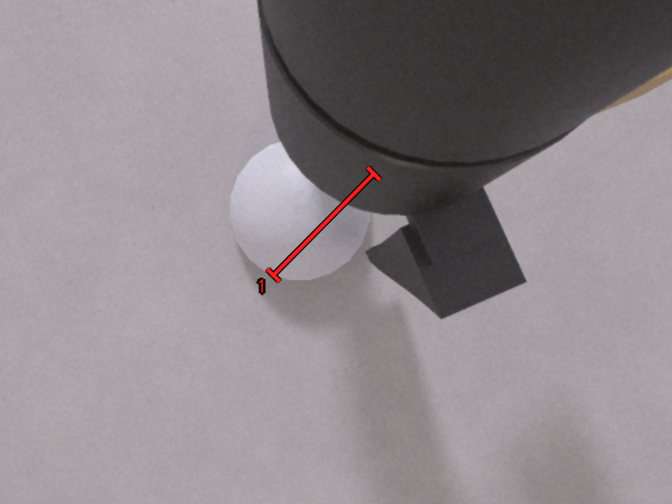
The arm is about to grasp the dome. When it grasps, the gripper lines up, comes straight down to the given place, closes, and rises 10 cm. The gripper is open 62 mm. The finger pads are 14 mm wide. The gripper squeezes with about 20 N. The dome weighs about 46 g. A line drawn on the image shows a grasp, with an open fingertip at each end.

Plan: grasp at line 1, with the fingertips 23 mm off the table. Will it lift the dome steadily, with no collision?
No.
